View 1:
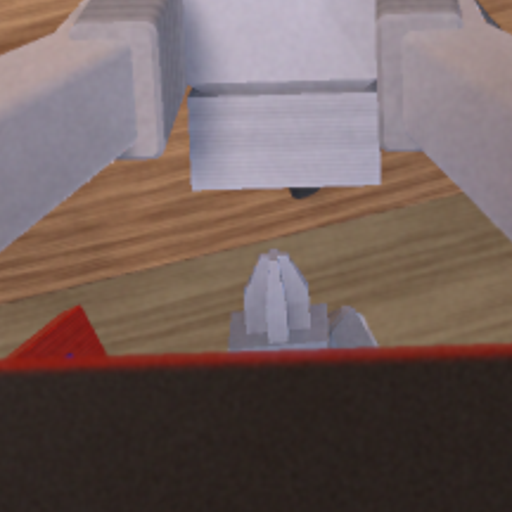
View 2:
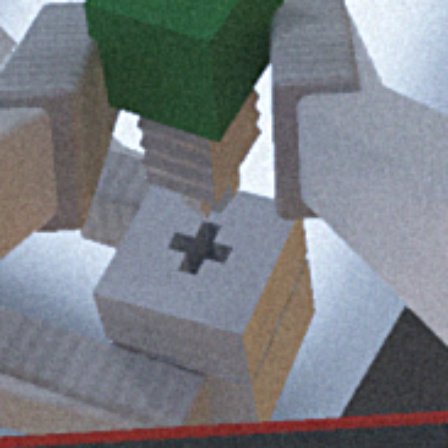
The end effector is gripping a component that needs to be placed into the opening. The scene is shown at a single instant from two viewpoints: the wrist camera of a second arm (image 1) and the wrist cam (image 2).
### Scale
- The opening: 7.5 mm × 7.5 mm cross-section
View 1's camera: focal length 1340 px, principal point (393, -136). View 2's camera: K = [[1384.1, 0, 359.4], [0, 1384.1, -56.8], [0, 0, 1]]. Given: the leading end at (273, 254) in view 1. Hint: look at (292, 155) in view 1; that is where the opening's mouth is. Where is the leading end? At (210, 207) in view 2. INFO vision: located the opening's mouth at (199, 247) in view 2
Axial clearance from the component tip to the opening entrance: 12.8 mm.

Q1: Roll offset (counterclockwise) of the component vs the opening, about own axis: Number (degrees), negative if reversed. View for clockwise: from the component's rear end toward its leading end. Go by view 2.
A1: -3
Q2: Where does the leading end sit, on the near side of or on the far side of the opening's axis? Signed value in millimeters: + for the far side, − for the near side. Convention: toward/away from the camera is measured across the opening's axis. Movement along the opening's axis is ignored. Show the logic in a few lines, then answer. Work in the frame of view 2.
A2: View 2: leading end at (210, 207), opening at (199, 247)
View 1: leading end at (273, 254), opening at (292, 155)
Let g be the gap along the axis, d the offset away from view 2's camera, and s the offset to the right in view 2
s ≈ 2.0 mm
In view 2 it looks 4.0 mm out along the axis: 0.6 g + 0.8 d - 0.01 s = 4.0
In view 1 it looks 10.6 mm out along the axis: 0.94 g + 0.2 d - 0.26 s = 10.6
Solving: g = 12.8 mm, d = -4.6 mm
Answer: -4.6
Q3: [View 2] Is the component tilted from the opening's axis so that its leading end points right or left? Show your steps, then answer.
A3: Leading end at (210, 207)
30 mm back along its center line: (188, 8)
If it were straight, that would be at (172, 12)
The difference has a component of 17.3 px right
At about 10.55 px/mm, that's 17.3 / 10.55 = 1.6 mm
Its rear end leans asin(1.6 / 30) = 3° that way, so its leading end points left
Answer: left
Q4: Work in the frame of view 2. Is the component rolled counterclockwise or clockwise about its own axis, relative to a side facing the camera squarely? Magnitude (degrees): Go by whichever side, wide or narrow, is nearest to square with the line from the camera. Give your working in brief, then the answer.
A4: Across its leading end, its midline runs from (198, 203) to (221, 211)
Square to the camera, that would run from (196, 208) to (223, 205)
So it's rolled about 32° clockwise
Answer: 32° clockwise
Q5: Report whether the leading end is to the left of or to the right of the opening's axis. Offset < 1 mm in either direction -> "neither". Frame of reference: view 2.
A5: right
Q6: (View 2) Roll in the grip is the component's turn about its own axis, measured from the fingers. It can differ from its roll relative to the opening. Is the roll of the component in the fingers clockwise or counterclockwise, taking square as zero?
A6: clockwise
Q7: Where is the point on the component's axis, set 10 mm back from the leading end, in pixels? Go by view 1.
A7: (279, 338)
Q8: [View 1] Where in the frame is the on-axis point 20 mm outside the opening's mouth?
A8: (298, 333)
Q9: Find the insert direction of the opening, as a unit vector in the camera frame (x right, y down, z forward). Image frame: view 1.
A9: [-0.03, -0.99, -0.12]
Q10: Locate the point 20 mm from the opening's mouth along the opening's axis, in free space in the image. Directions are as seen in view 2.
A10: (176, 137)
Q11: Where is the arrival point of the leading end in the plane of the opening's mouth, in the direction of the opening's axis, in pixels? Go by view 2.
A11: (223, 275)
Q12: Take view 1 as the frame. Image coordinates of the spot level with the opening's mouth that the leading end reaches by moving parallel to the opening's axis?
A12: (269, 143)
